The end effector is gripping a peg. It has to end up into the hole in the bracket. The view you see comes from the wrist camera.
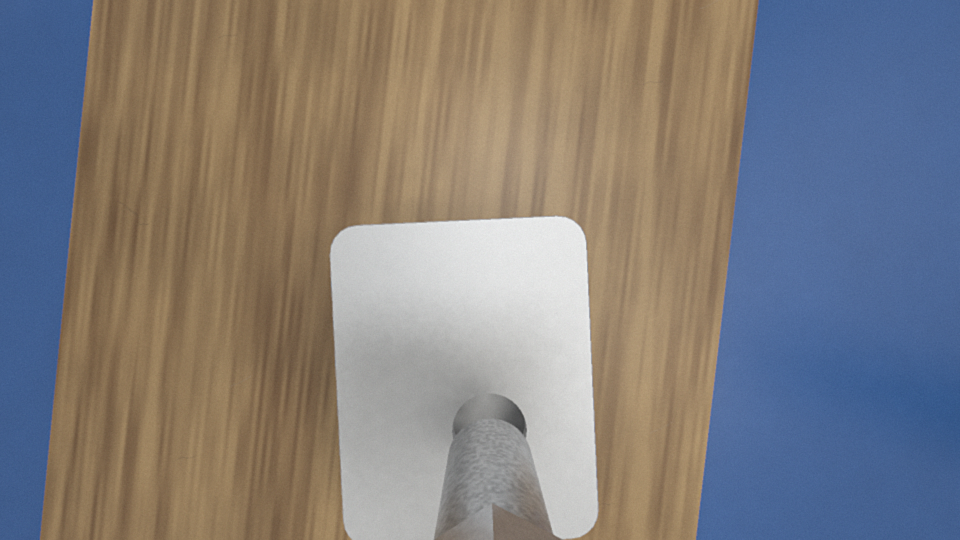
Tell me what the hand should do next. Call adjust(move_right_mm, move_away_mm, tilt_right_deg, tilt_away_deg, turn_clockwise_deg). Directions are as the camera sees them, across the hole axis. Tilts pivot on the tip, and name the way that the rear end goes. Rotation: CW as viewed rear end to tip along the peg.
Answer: adjust(0.3, -0.1, 0, 0, 0)
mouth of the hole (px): (489, 430)
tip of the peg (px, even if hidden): (489, 457)
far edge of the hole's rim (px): (491, 467)
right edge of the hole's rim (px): (526, 428)
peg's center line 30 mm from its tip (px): (492, 521)
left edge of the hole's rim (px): (452, 432)
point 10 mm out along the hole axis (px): (490, 443)
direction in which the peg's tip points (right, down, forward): [0.00, -0.01, 1.00]
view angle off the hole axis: 21°
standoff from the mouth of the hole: 19 mm
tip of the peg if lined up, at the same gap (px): (490, 456)
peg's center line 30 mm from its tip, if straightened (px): (492, 521)
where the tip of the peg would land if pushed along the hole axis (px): (488, 431)
